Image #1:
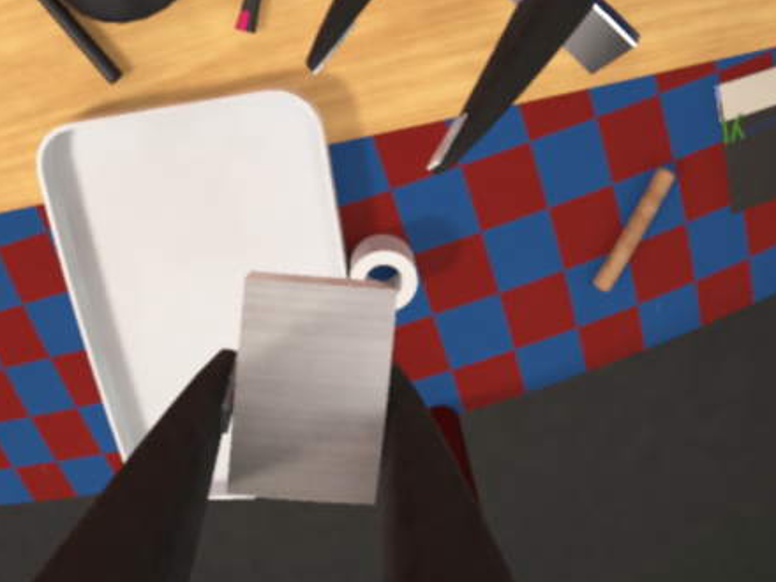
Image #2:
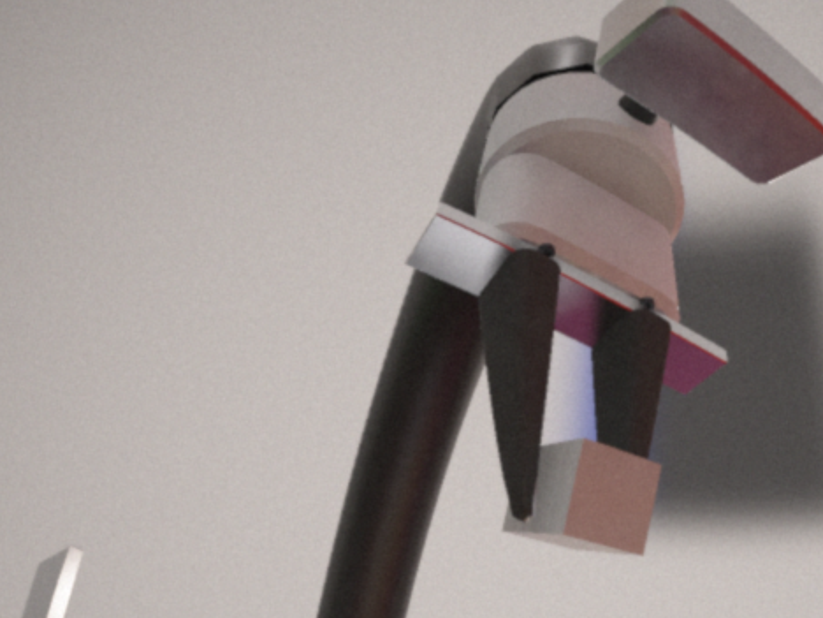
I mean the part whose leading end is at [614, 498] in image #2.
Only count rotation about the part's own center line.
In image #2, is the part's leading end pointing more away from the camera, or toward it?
toward
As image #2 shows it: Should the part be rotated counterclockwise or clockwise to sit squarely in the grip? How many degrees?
clockwise, 3°
